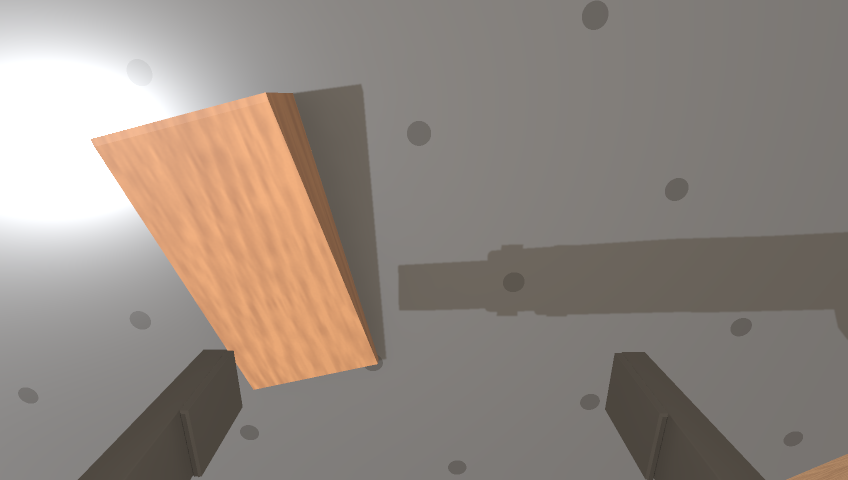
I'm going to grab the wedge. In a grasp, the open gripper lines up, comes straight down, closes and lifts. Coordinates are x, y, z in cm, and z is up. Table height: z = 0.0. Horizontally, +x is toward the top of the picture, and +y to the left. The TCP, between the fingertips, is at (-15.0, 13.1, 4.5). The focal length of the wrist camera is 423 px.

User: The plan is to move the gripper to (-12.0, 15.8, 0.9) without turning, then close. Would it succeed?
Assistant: No

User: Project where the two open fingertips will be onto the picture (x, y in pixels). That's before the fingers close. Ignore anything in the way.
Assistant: (185, 215) and (479, 217)

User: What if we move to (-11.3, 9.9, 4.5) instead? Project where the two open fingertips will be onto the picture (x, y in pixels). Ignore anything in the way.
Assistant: (370, 229) and (790, 232)

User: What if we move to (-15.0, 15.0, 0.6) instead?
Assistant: (232, 301) and (501, 302)

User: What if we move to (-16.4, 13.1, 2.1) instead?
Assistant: (280, 366) and (568, 368)
